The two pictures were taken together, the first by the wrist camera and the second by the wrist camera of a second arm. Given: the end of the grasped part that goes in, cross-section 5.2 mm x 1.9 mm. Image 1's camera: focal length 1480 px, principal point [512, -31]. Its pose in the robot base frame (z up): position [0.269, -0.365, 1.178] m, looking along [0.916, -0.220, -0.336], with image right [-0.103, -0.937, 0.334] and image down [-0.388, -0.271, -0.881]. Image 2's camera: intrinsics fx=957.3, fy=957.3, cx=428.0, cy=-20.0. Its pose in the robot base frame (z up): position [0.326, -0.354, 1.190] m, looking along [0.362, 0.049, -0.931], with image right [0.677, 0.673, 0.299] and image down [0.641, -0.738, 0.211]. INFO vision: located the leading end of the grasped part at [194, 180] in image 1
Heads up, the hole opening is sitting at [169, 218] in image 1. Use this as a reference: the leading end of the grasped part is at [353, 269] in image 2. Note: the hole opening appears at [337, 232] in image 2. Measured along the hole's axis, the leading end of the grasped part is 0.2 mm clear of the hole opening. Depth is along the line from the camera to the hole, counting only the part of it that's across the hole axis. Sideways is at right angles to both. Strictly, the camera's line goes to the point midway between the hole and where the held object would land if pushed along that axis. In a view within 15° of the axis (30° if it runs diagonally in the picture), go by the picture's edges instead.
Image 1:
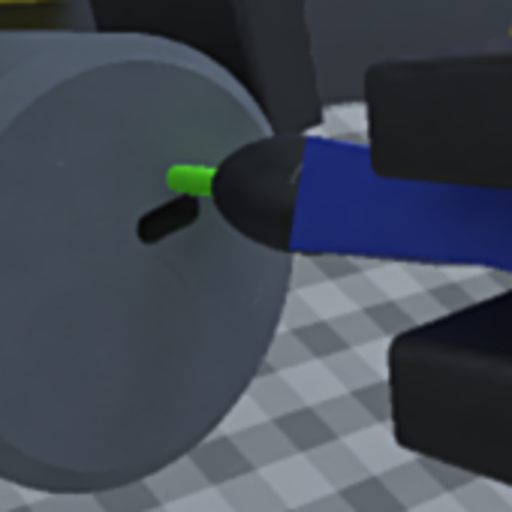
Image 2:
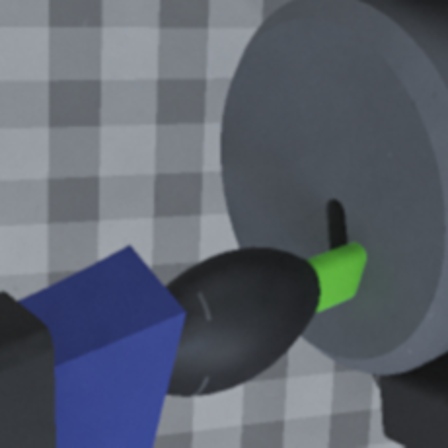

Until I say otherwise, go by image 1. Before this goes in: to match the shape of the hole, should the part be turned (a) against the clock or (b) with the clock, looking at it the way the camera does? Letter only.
a
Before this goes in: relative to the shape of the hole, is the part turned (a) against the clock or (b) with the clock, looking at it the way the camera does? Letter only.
b
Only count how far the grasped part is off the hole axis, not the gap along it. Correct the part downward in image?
Yes
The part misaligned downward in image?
No
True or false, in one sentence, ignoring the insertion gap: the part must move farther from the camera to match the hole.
False, it must not move farther from the camera.
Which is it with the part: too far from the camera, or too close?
Too far from the camera, 1.5 mm.
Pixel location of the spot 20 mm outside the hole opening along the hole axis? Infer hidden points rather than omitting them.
[358, 247]
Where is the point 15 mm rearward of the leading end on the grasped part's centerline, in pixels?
[331, 197]
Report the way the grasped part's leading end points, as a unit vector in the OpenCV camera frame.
[-0.75, 0.02, 0.66]
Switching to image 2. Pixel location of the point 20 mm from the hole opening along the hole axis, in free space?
[113, 312]
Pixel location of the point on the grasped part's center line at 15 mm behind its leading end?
[194, 333]
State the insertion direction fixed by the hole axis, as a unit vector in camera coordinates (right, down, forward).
[0.68, -0.07, 0.73]
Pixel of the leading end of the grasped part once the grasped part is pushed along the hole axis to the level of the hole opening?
[354, 269]
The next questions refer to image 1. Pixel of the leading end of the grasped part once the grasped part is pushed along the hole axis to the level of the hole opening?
[193, 180]
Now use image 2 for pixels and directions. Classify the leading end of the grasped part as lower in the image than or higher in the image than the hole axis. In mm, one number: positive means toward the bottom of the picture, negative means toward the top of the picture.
+3.2
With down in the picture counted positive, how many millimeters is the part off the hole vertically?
3.2 mm
